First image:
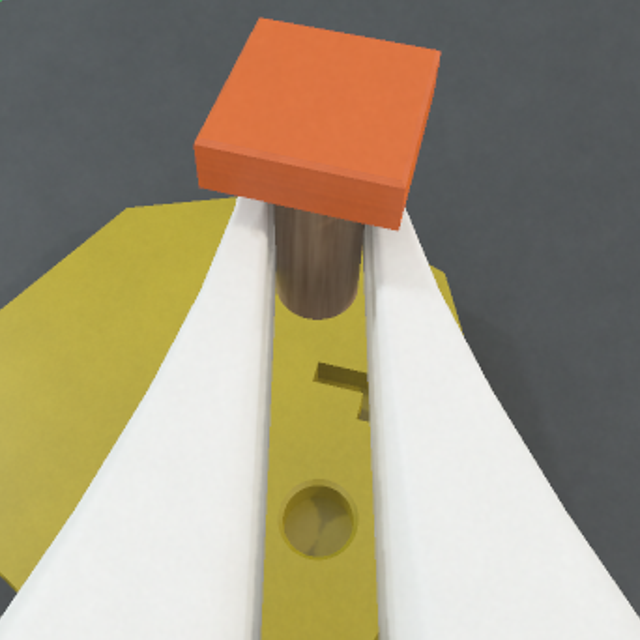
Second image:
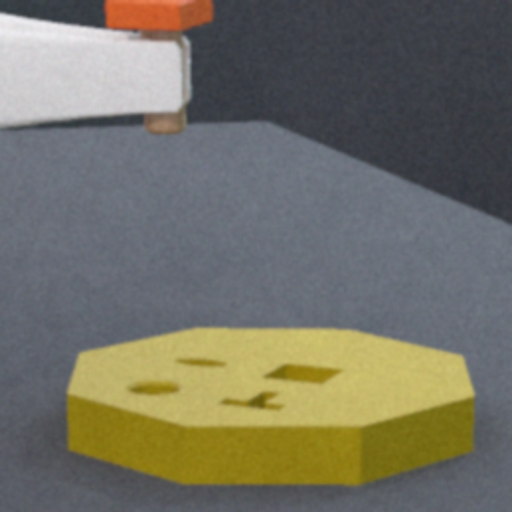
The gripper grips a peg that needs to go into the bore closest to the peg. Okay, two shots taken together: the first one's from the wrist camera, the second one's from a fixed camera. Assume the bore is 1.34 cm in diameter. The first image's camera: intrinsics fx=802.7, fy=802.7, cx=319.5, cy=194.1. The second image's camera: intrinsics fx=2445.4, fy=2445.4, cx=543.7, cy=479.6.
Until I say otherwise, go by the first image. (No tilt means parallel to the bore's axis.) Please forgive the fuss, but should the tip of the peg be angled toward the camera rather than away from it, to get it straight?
Yes

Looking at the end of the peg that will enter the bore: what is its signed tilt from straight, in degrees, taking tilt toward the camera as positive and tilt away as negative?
-2°

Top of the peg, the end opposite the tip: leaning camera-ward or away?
Camera-ward

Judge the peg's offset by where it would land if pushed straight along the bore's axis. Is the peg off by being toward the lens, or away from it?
Away from the lens, 4 mm.

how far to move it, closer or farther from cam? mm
closer, 4 mm

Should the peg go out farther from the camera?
No
